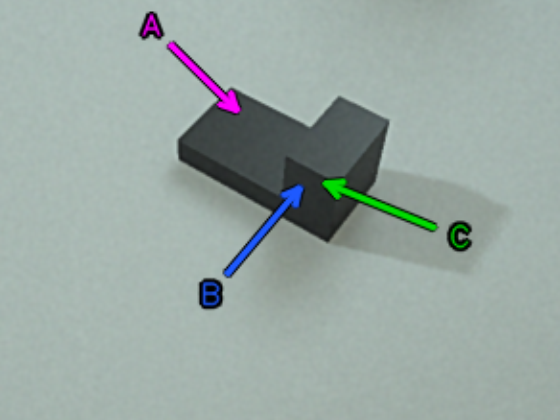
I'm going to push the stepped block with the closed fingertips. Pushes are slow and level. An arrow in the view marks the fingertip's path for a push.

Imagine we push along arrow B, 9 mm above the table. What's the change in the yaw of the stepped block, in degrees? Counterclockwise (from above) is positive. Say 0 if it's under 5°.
38
